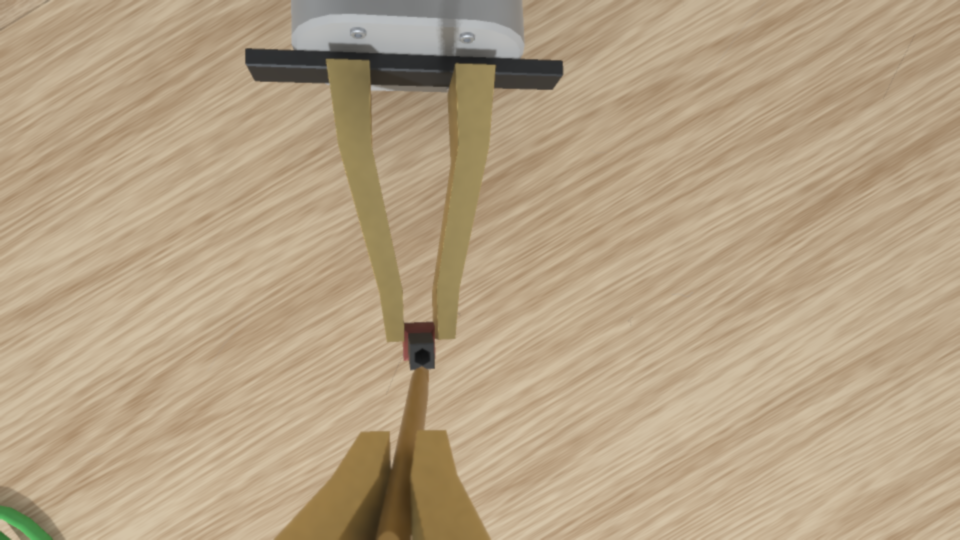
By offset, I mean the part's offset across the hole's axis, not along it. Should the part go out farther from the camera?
No

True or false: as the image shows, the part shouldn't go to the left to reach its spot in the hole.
True

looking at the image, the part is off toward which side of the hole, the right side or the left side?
the left side

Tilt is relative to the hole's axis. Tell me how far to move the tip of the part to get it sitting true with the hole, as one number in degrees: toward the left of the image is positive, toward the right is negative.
7°

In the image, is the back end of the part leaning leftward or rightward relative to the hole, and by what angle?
Leftward, 7°

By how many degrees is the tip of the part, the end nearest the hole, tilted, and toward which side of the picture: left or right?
7° to the right
